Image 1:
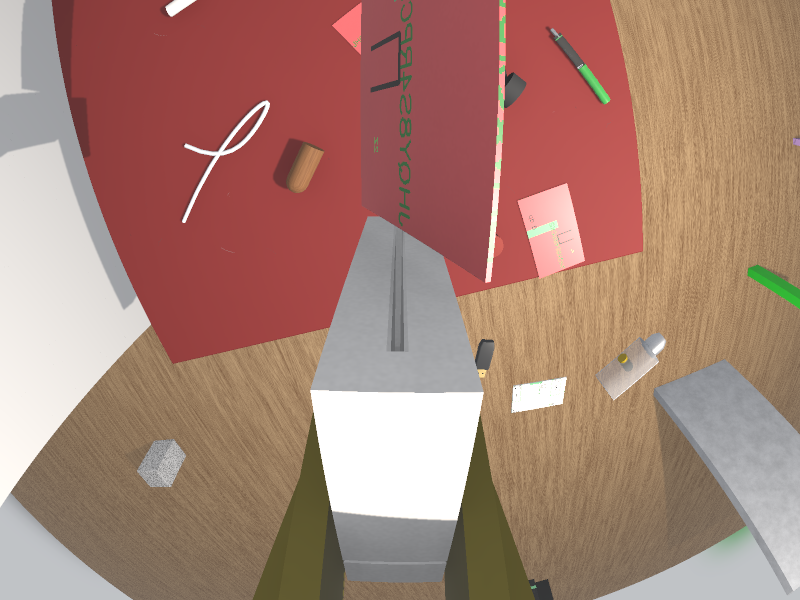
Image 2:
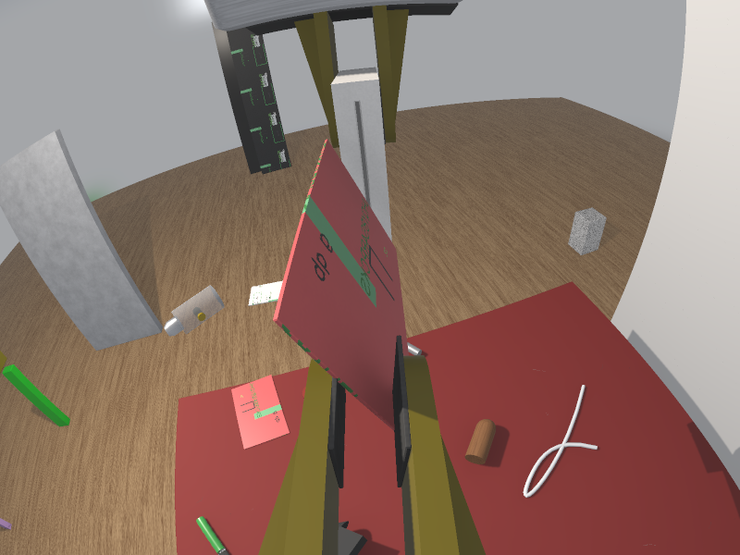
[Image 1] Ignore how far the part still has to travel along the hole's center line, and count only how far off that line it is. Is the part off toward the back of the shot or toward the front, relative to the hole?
Toward the back

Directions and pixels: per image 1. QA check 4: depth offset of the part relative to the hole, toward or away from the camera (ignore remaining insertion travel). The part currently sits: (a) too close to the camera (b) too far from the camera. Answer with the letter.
b

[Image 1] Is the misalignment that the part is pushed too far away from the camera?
Yes

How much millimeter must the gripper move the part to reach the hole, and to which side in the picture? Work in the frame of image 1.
1.3 mm to the left

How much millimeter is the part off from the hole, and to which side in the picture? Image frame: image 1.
1.3 mm to the right
